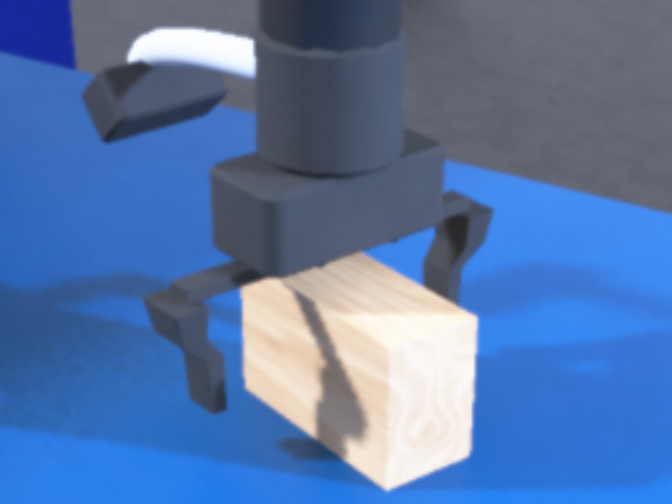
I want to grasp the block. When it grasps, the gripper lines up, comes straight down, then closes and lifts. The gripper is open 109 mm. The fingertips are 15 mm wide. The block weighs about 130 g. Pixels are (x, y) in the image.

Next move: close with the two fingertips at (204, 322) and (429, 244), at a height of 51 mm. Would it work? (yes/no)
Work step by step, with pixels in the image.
Way in: clear.
The fingers overlap it by 6 mm from their tips.
Width at the pads: 39 mm
Once gripped, the pads press on it head-on.
Weight: about 130 g
Center of mass: (354, 354), 20 mm horizontally from the middle of where it's gripped
The pads can hold that.
Answer: yes
